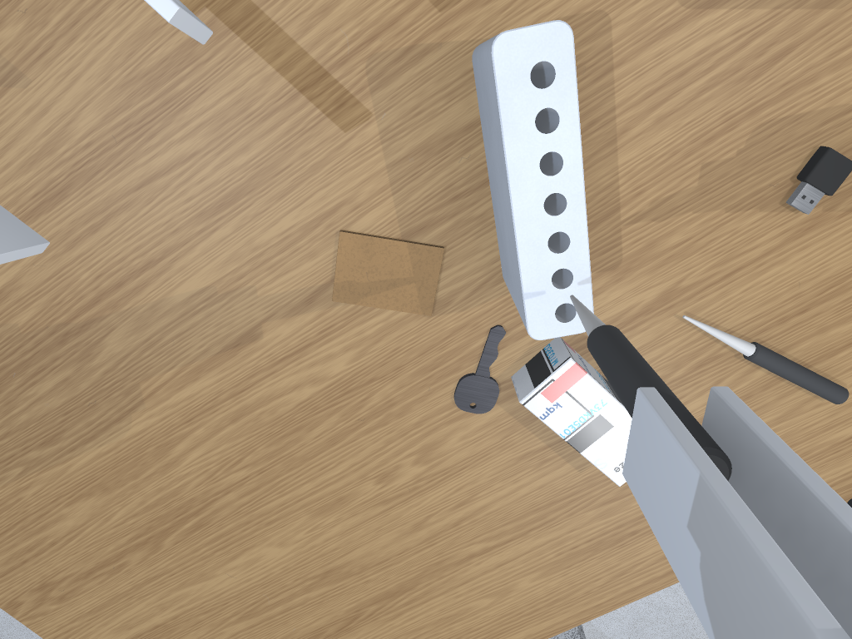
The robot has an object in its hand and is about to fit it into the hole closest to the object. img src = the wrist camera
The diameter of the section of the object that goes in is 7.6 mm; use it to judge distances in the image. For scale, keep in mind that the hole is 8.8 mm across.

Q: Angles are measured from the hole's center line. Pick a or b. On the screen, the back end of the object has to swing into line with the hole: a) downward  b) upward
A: a
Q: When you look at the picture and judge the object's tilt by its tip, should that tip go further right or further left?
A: The tip should go further left.
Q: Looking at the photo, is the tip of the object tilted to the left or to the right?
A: To the right.
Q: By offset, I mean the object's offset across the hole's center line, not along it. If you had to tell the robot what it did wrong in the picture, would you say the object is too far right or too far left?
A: I'd say it's too far right.
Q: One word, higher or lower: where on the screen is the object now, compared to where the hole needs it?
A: lower
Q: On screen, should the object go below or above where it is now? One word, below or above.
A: above
